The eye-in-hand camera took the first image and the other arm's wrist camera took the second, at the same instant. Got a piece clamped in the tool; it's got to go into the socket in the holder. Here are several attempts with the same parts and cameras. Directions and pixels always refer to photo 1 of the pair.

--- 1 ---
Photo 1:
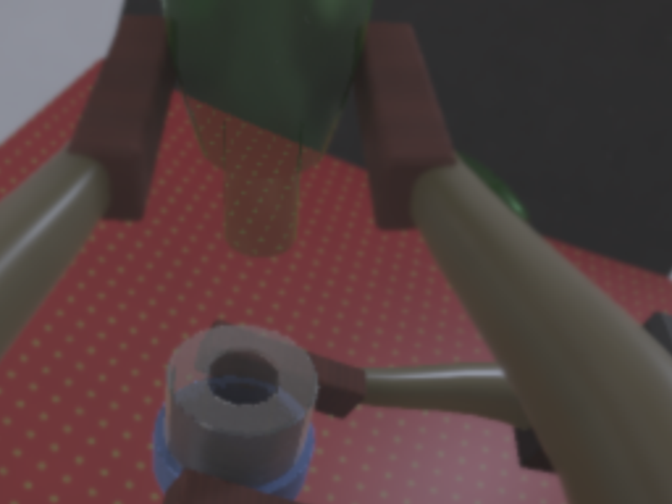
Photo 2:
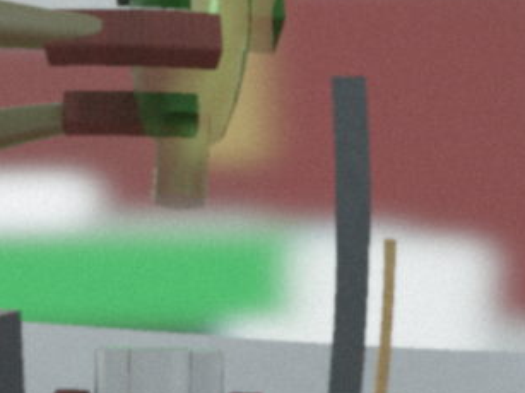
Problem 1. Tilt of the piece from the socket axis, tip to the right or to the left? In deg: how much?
right, 4°
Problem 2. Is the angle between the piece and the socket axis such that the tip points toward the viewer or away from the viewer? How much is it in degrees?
toward, 4°
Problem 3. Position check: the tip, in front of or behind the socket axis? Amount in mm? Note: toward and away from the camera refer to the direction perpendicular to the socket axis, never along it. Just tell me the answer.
behind, 2.8 mm

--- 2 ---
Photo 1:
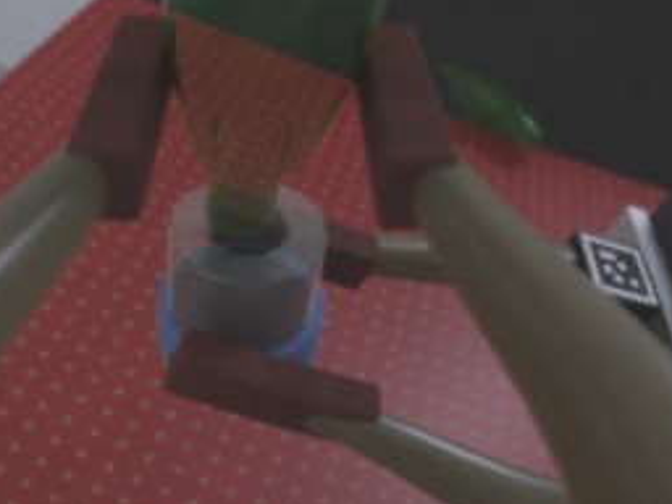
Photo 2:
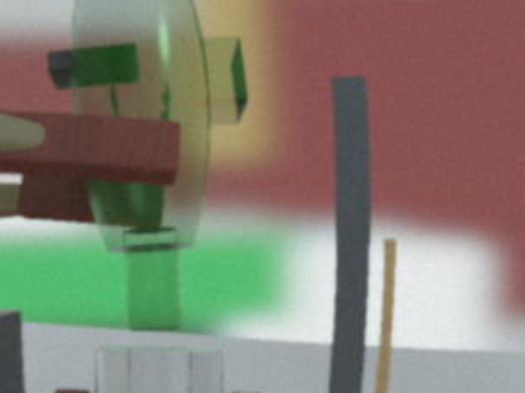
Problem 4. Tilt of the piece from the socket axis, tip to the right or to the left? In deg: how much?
left, 3°
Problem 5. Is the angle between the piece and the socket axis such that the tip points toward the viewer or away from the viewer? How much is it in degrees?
away, 5°
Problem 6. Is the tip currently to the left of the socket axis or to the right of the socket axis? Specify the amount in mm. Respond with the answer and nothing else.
left, 1.3 mm
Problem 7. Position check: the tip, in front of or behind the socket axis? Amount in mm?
in front, 0.7 mm

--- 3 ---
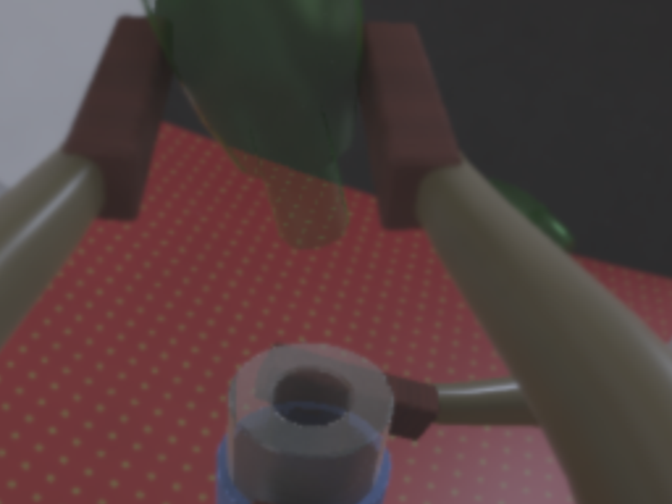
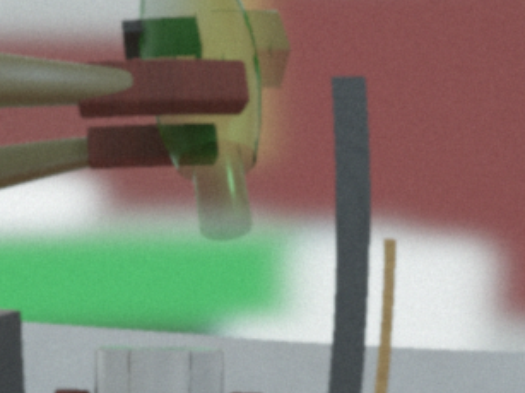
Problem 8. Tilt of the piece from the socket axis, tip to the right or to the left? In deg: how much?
right, 14°
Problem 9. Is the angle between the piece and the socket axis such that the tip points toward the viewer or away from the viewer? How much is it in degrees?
away, 5°
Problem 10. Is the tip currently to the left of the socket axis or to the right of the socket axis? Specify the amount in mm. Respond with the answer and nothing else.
left, 1.6 mm
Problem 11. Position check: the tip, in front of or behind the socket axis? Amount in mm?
behind, 11.0 mm
